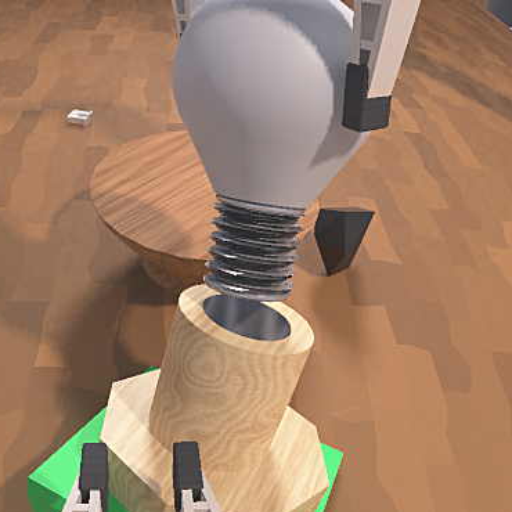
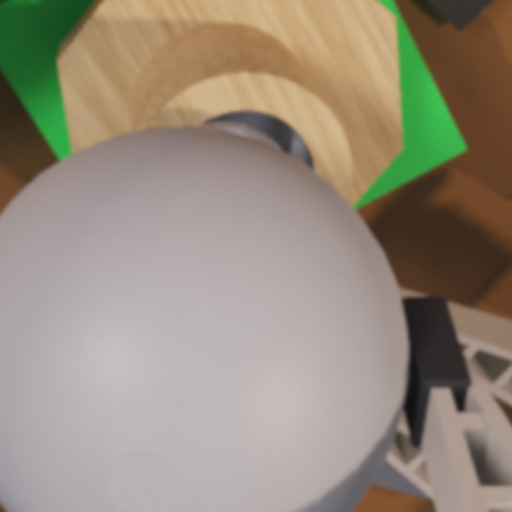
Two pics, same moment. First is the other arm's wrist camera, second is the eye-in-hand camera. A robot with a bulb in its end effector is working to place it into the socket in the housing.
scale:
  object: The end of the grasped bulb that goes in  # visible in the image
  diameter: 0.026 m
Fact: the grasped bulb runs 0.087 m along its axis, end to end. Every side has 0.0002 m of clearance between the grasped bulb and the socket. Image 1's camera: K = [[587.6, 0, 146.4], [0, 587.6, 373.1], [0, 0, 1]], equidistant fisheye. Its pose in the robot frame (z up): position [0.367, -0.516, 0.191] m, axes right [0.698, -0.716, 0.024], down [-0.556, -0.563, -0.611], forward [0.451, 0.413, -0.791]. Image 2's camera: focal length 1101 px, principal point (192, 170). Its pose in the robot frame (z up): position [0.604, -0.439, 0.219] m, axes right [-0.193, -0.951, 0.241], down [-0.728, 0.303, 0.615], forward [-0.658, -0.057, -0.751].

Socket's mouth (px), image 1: (247, 316)
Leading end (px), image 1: (247, 289)
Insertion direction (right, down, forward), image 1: [-0.20, 0.82, 0.54]
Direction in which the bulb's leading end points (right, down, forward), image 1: [-0.11, 0.91, 0.40]
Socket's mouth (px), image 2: (243, 179)
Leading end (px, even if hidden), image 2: (225, 188)
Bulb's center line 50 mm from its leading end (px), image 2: (189, 318)
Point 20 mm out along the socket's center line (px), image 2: (256, 222)
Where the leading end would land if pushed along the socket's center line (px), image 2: (221, 175)
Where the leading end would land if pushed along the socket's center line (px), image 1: (240, 309)

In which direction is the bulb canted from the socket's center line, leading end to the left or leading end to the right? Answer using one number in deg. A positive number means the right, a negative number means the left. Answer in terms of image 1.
7.9

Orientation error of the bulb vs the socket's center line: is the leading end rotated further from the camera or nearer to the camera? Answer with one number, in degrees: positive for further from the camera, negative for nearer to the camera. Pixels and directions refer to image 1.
-7.6

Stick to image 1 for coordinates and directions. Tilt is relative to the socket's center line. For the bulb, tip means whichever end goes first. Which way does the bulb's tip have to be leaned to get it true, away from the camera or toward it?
Away

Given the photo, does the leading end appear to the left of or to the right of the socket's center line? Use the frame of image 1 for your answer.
Left

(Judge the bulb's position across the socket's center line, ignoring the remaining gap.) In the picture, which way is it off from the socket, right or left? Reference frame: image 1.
left

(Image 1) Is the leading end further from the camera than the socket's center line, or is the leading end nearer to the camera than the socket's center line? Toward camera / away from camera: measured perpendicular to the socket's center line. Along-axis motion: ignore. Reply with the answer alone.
Further

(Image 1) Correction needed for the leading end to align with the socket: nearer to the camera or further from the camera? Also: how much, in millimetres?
Nearer, 3.2 mm
